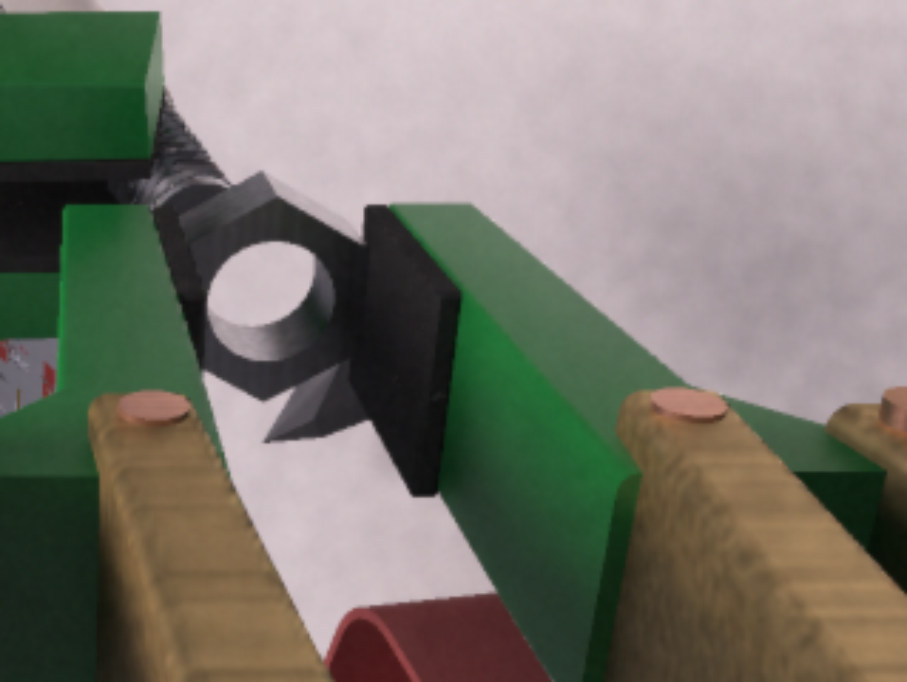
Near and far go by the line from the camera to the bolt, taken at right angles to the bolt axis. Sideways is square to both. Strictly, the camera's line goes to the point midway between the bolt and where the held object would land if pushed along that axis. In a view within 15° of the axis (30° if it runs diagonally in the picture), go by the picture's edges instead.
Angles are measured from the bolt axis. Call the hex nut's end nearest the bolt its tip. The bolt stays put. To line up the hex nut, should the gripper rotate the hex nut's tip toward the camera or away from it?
Rotate the tip 19° toward the camera.
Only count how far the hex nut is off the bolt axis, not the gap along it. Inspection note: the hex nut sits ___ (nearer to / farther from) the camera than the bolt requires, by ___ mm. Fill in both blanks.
Farther from, 4.6 mm
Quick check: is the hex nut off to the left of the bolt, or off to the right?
It's off to the right.
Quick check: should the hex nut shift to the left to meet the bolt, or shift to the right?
It should shift to the left.
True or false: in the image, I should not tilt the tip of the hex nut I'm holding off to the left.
False
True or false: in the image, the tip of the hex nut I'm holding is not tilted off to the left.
True
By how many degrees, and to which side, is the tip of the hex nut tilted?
4° to the right
